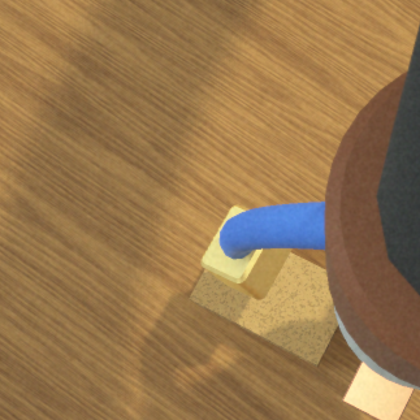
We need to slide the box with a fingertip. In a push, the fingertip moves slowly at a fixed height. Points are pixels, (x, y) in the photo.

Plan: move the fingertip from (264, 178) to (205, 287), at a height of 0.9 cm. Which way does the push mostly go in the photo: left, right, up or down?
down

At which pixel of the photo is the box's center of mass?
(275, 296)

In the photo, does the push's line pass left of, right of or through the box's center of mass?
Left of it

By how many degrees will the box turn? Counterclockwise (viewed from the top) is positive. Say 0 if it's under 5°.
44
